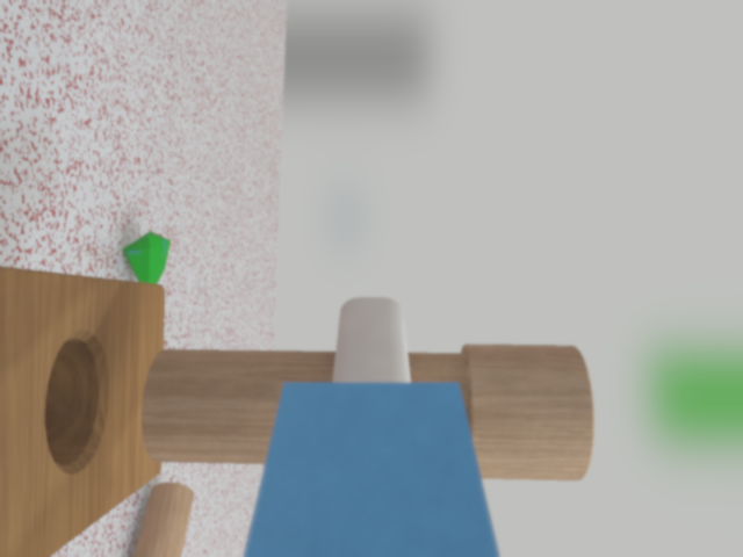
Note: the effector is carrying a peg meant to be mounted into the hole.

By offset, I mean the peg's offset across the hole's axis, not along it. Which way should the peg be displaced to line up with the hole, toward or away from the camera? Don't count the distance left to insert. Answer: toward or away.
toward
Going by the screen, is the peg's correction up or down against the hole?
The correction is up on the screen.
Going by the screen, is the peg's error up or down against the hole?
The error is down on the screen.
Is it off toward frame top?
No
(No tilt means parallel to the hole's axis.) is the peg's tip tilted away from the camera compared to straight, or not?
yes
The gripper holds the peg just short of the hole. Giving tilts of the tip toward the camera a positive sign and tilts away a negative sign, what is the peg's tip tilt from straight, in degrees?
-2°
